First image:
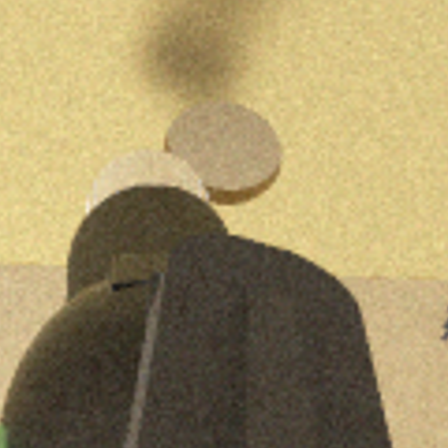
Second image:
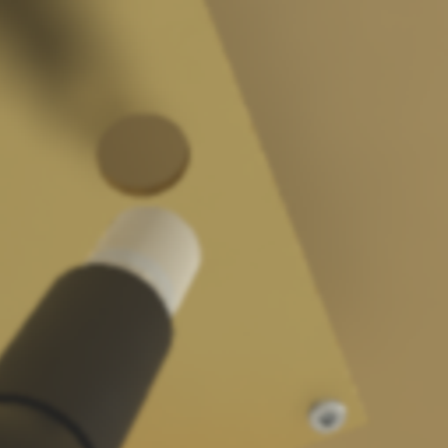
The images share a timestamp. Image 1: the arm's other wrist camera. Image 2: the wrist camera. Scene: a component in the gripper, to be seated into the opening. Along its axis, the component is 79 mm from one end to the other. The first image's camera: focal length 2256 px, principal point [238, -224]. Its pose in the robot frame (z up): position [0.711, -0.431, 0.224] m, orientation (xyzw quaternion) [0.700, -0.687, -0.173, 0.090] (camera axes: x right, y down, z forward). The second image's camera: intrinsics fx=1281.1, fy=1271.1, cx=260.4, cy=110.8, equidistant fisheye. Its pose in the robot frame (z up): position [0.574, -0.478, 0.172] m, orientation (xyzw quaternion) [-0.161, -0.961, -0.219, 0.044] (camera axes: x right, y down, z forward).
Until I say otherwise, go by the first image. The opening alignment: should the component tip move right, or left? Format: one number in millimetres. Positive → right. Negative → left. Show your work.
Tip at [147, 207], opening at [222, 153]
Gap along the axis ≈ 14.1 mm
Pushed straight in, it lands at [168, 135]
Its miss has a component of 57.1 px left
Scale that way ≈ 9.54 px/mm
Offset = 57.1 / 9.54 = 6.0 mm
Final answer: 6.0
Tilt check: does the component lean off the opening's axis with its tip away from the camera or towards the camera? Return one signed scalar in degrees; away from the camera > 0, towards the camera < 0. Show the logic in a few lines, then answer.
Tip at [147, 207]
10 mm back along its center line: [149, 236]
If it were straight, that would be at [131, 264]
The difference has a component of 28.9 px towards the camera
At about 8.88 px/mm, that's 28.9 / 8.88 = 3.3 mm
Its back end leans asin(3.3 / 10) = 19° that way, so its tip points away from the camera
Final answer: 19
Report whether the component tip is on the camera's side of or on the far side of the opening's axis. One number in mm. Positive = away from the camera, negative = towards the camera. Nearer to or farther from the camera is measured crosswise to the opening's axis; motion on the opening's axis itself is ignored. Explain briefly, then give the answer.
The first image: tip at [147, 207], opening at [222, 153]
The second image: tip at [153, 248], opening at [143, 156]
Let g be the gap along the axis, d the offset away from the first image's camera, and s the offset to the right in the first image
s ≈ -6.0 mm
In the first image it looks 6.9 mm out along the axis: 0.53 g + 0.85 d + 0.02 s = 6.9
In the second image it looks -0.7 mm across the axis (right is positive): 1.0 d + 0.05 s = -0.7
Solving: g = 13.9 mm, d = -0.4 mm
Final answer: -0.4
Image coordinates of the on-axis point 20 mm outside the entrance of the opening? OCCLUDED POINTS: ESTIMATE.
[196, 260]
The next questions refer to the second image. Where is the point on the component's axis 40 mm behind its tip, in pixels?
[49, 419]
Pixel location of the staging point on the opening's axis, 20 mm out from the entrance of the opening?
[155, 229]
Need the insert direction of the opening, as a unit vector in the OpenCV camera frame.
[-0.16, -0.41, 0.90]
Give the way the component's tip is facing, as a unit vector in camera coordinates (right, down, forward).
[0.18, -0.33, 0.93]
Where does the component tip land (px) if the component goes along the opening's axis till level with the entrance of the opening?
[144, 195]
